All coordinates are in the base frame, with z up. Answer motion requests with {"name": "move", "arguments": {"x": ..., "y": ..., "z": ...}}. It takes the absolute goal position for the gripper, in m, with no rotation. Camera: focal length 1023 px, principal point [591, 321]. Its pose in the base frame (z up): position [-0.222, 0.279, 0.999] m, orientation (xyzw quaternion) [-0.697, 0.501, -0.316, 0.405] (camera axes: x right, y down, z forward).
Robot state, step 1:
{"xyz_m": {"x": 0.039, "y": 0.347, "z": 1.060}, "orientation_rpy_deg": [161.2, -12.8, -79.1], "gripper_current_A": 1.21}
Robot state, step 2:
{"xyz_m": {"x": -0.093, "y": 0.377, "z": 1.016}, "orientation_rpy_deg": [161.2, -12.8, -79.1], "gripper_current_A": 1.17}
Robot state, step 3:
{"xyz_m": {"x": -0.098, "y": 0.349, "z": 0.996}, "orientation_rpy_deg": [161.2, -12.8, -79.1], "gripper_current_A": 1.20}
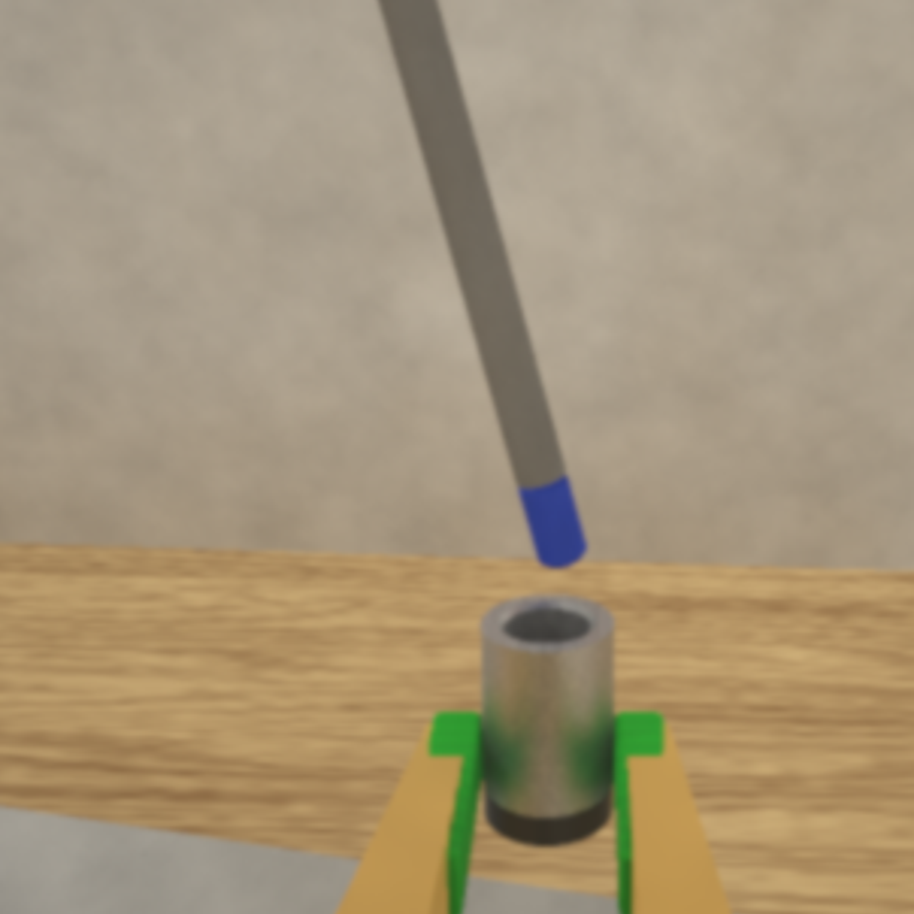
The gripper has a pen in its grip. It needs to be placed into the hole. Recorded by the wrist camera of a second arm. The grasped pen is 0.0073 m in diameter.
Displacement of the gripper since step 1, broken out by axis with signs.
{"x": -0.137, "y": 0.002, "z": -0.064}
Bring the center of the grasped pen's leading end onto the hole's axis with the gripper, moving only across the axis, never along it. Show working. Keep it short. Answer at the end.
Now at {"x": -0.098, "y": 0.349, "z": 0.996}
Move by {"x": -0.002, "y": 0.002, "z": 0.000}
x: -0.098 - 0.002 = -0.100
y: 0.349 + 0.002 = 0.351
z: 0.996 + 0.000 = 0.996
So: {"name": "move", "arguments": {"x": -0.100, "y": 0.351, "z": 0.996}}
